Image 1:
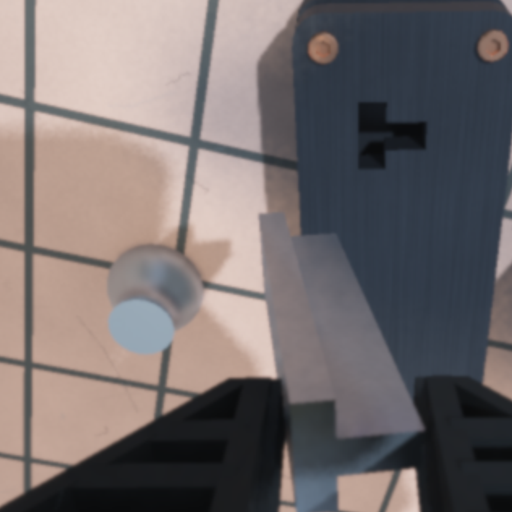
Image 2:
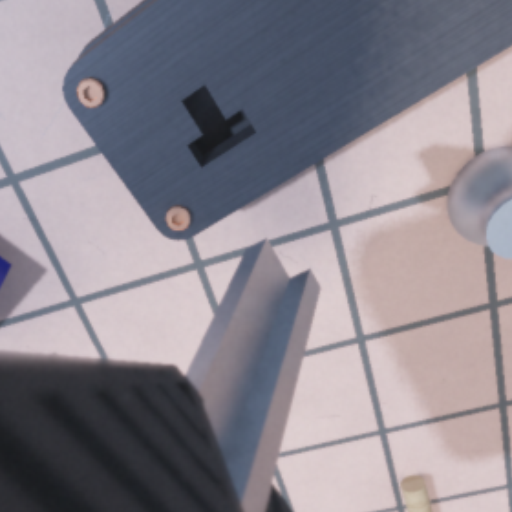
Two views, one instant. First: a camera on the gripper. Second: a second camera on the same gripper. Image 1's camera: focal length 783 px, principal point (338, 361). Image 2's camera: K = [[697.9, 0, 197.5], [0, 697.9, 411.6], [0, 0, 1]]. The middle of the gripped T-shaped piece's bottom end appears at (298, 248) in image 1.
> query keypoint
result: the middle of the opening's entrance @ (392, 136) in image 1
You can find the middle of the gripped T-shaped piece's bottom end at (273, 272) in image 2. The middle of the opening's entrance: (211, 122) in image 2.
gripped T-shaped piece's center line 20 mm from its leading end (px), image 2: (249, 335)
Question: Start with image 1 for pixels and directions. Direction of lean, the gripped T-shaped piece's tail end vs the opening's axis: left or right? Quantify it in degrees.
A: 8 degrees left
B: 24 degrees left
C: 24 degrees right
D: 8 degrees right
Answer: D
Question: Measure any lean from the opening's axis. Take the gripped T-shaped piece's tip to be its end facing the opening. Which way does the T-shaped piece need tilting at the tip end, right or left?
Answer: Right
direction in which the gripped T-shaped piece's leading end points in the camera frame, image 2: [0.25, -0.59, 0.77]
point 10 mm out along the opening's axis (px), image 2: (210, 139)
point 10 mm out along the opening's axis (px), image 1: (395, 156)
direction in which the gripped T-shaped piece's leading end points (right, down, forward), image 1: [-0.14, -0.44, 0.89]
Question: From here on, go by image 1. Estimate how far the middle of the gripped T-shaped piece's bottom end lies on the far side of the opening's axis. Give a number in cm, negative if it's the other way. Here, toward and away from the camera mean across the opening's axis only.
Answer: 0.2
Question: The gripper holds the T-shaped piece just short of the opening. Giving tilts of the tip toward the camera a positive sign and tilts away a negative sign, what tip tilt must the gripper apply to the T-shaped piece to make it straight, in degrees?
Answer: +10°
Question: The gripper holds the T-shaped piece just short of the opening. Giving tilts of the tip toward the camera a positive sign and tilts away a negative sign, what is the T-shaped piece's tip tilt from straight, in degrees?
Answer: -10°
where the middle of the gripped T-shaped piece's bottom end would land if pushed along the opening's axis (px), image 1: (308, 151)
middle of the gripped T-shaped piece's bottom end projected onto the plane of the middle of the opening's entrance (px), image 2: (263, 182)
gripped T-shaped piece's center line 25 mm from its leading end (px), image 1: (317, 312)
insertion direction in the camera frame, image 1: [0.01, -0.59, 0.81]
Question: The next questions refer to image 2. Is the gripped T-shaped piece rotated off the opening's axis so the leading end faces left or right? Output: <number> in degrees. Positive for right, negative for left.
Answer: 12
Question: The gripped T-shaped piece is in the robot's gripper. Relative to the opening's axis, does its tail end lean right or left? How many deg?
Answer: 12 degrees left
